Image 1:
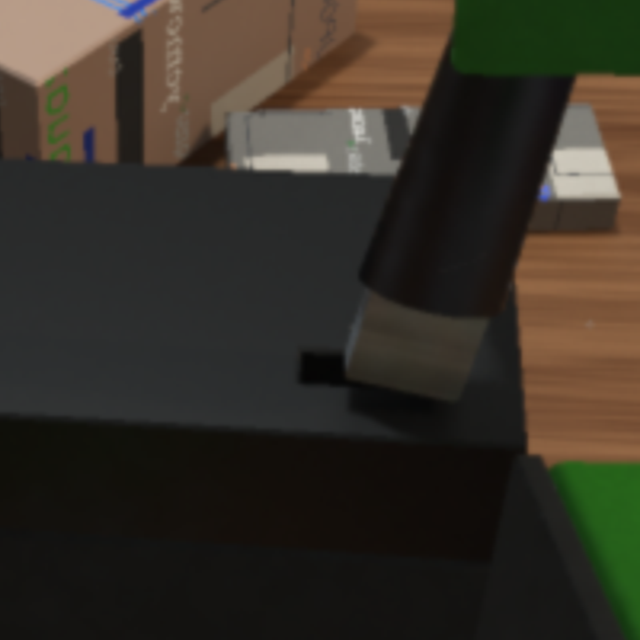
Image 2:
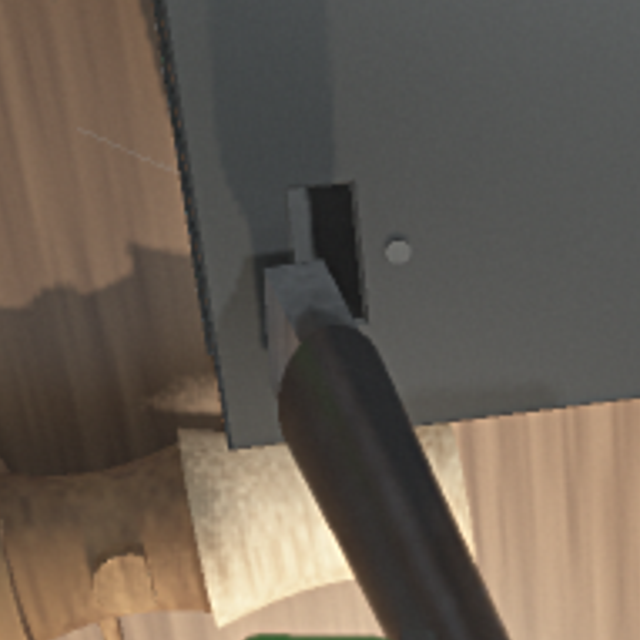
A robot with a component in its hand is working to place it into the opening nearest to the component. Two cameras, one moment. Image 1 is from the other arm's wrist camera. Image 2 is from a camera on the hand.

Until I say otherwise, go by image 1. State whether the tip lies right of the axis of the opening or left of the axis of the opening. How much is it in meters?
0.0043 m right
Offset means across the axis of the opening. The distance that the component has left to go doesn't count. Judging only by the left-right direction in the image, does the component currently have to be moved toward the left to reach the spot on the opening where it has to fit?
Yes
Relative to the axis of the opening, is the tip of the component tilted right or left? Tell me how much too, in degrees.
9° left
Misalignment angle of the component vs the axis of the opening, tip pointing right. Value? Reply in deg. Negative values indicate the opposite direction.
-9
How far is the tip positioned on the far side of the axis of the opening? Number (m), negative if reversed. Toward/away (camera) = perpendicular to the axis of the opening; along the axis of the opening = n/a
-0.0029
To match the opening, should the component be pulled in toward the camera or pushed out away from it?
Pushed out
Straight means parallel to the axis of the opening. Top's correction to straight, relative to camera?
10° toward the camera.
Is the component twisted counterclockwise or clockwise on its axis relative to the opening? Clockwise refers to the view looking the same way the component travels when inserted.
Clockwise
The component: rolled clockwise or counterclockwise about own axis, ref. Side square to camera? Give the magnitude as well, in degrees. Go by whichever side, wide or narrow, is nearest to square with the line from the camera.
10° counterclockwise
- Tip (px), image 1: [400, 377]
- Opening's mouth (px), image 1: [357, 368]
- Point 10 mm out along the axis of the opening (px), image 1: [366, 294]
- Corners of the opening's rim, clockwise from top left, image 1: [301, 349], [415, 355], [416, 388], [299, 381]
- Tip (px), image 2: [294, 320]
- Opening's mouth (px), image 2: [326, 257]
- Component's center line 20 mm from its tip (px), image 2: [371, 479]
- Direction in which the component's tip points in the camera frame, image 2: [-0.39, -0.69, 0.61]
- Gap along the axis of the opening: 0.0021 m
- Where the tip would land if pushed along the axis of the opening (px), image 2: [291, 308]
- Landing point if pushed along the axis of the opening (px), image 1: [398, 392]
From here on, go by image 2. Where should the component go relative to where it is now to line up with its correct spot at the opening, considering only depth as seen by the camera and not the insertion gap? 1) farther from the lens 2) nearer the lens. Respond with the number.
2
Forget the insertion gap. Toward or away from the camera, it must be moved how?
Toward the camera
